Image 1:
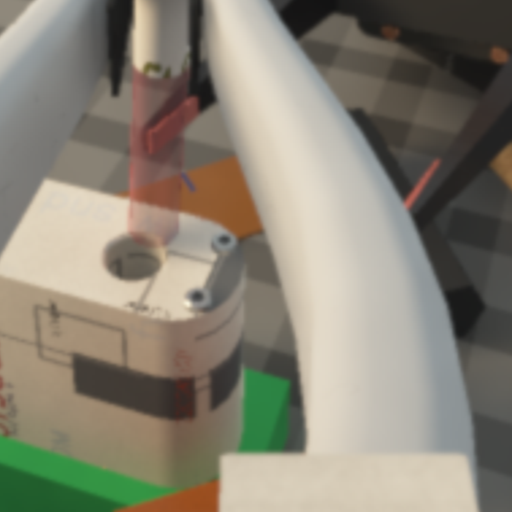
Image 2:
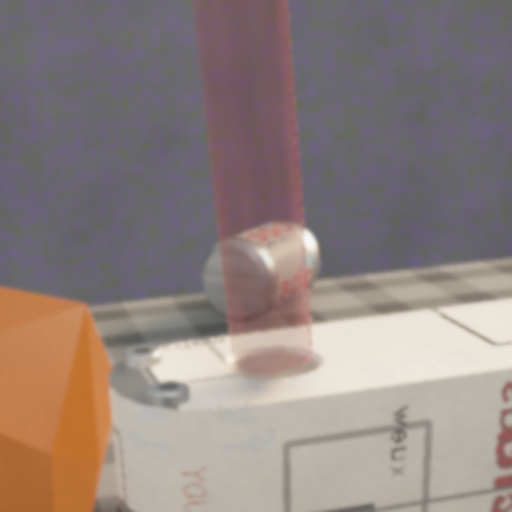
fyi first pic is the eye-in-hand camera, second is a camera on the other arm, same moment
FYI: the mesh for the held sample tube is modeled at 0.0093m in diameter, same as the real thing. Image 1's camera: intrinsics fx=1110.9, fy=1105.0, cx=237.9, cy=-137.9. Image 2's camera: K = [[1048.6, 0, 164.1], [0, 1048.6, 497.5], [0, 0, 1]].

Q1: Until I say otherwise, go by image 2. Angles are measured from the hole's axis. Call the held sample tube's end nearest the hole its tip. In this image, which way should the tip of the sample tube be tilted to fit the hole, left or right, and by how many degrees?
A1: Left, 4 degrees
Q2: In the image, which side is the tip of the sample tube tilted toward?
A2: Right
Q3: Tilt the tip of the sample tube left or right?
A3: Left
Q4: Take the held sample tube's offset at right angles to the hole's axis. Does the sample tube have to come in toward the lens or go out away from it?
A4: out
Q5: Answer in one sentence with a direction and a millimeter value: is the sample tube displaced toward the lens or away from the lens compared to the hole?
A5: It is displaced 5.4 mm toward the lens.
